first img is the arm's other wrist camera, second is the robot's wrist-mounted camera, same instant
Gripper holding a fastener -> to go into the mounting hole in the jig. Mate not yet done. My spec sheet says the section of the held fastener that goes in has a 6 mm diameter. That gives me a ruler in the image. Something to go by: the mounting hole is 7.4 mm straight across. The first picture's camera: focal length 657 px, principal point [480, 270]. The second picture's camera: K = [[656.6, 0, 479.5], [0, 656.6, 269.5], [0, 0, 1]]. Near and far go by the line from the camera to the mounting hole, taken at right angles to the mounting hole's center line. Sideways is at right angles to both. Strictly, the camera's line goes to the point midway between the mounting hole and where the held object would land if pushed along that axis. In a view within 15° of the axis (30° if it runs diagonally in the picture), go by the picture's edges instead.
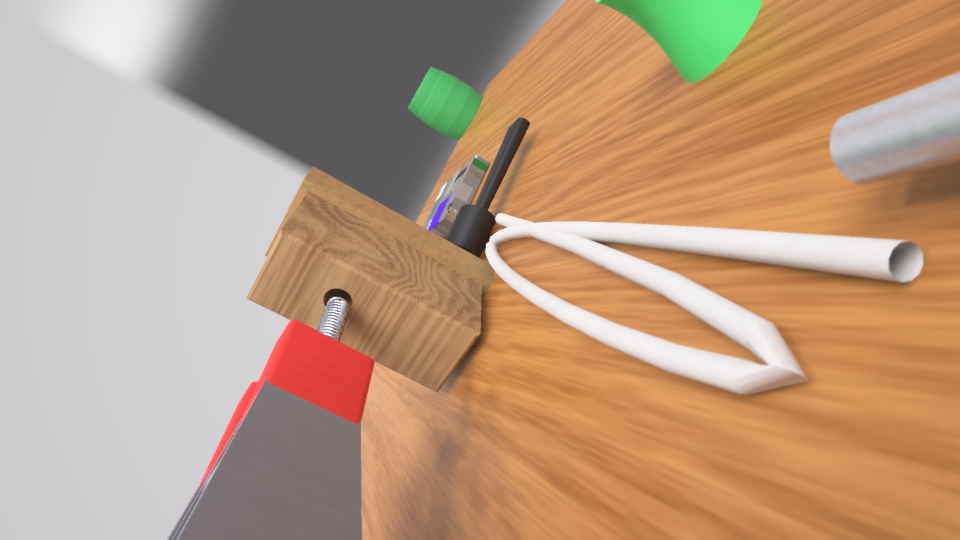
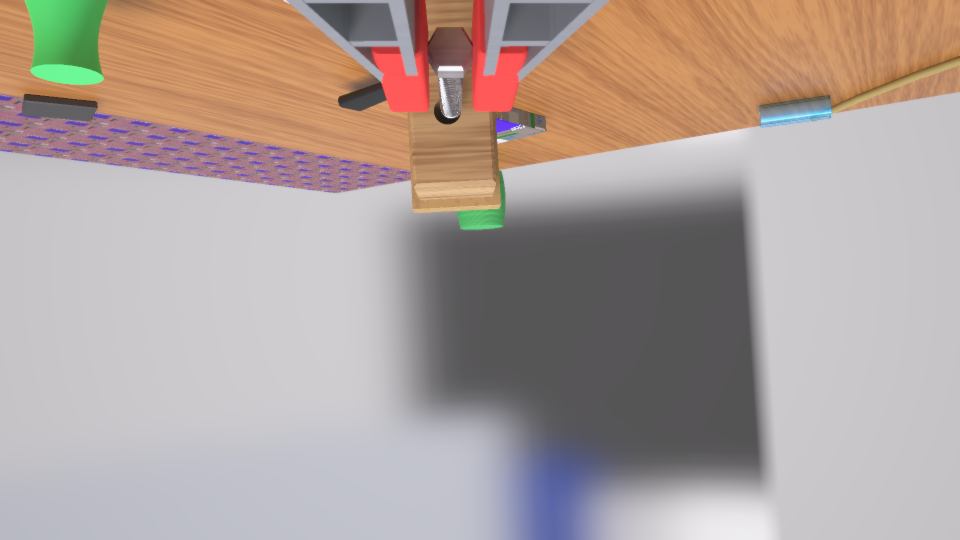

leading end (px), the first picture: [338, 306]
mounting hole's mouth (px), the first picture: [337, 301]
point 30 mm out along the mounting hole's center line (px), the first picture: [308, 372]
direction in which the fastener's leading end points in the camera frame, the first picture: [0.00, -0.49, 0.87]
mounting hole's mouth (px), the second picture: [447, 111]
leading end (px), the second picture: [451, 107]
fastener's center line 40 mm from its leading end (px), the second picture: [450, 49]
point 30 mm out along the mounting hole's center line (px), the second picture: [443, 74]
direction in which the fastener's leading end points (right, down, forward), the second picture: [-0.04, 0.06, 1.00]
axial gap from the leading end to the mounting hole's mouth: 0.2 mm
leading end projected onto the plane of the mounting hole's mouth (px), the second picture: [451, 108]
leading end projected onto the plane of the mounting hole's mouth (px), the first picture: [338, 305]

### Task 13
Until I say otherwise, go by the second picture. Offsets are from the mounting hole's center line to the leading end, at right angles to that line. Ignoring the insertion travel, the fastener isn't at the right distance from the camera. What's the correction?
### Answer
Bring it closer to the camera.

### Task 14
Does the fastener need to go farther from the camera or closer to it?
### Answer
Closer to the camera, by 0.7 mm.

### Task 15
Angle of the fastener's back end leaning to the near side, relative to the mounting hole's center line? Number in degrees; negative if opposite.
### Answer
-2

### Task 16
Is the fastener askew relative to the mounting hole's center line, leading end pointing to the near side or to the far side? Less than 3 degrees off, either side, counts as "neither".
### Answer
neither

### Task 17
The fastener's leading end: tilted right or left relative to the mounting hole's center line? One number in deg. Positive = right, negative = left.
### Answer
-1

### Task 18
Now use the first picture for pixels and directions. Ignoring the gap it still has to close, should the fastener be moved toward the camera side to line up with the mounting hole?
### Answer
Yes

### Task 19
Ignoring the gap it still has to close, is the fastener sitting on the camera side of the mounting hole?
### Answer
No

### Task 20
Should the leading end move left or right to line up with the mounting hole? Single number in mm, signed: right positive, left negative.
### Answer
-0.6

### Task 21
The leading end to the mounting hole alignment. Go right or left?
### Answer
left
